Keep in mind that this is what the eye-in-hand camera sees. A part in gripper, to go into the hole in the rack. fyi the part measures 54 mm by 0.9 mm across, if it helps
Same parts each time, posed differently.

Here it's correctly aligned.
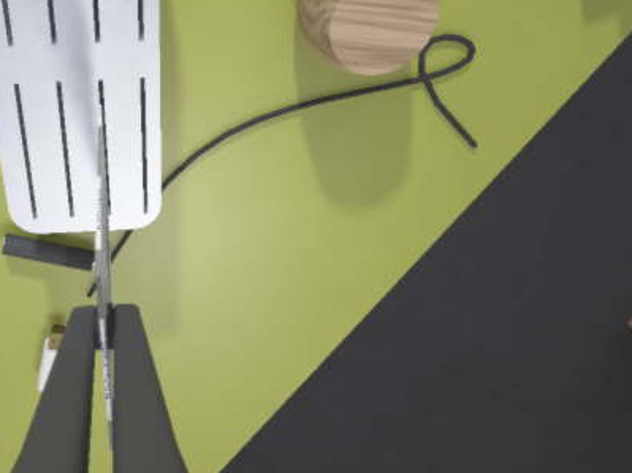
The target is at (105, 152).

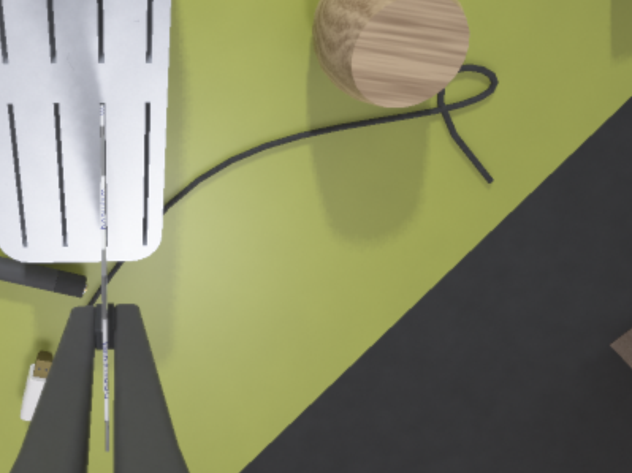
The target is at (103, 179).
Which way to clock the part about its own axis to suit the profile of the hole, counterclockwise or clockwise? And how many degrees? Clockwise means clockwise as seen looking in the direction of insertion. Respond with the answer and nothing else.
0°

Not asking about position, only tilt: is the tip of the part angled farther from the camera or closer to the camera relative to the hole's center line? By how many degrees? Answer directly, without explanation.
0°

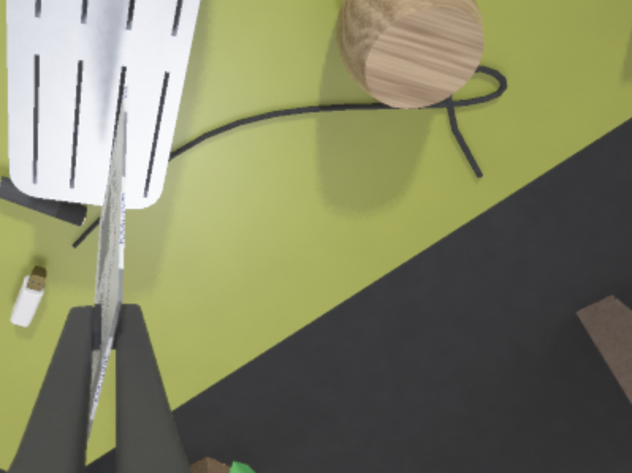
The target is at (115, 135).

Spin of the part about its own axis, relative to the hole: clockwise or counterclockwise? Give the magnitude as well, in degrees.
Clockwise, 3°

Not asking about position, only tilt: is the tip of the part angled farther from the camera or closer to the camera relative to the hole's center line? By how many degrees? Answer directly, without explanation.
Farther, 2°

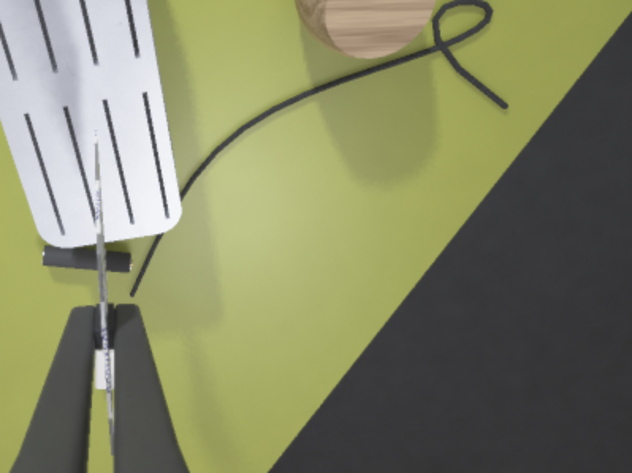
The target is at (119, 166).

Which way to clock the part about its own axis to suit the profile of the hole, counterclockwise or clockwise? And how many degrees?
Counterclockwise, 9°

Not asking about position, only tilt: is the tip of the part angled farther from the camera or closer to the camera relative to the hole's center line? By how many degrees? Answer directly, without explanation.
Farther, 10°

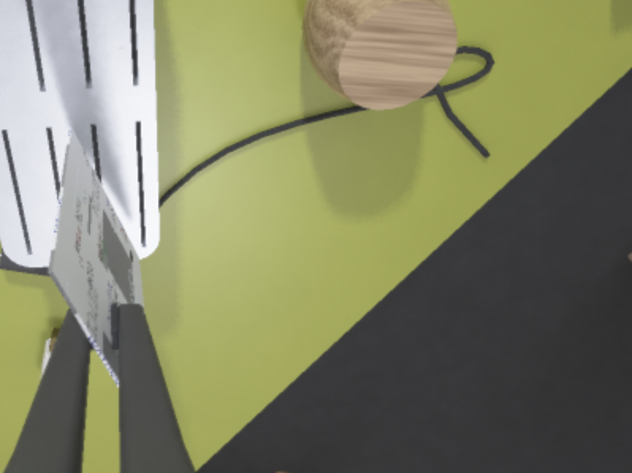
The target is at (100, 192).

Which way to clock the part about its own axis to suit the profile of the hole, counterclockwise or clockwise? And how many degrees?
Clockwise, 21°

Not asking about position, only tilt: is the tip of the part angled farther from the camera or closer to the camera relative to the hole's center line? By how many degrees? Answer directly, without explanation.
Farther, 12°
